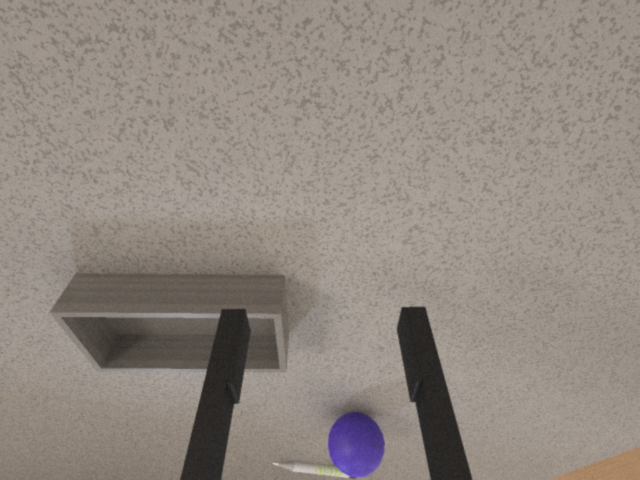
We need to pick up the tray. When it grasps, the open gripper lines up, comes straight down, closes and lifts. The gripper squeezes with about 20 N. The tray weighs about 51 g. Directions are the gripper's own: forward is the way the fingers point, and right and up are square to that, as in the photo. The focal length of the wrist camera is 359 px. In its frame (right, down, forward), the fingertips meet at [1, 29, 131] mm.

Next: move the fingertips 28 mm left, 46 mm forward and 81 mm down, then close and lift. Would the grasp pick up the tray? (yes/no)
yes

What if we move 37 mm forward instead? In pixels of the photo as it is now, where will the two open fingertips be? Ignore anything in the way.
[260, 249] and [384, 247]

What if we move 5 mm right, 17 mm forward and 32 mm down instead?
[275, 328] and [395, 327]

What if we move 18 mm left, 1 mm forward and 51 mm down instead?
[227, 382] and [345, 381]

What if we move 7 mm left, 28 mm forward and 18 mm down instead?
[248, 292] and [368, 290]

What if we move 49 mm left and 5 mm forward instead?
[120, 310] and [266, 308]

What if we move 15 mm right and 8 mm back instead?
[289, 338] and [447, 337]

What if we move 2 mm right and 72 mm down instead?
[273, 404] and [383, 403]

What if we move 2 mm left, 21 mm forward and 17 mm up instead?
[245, 247] and [391, 245]
